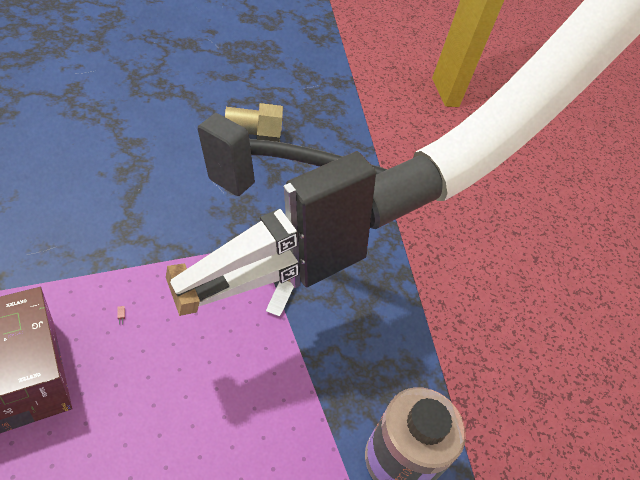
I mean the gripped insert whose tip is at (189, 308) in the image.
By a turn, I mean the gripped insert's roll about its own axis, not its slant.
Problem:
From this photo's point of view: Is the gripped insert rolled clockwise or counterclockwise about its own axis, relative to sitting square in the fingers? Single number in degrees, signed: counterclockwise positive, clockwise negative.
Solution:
-18.5
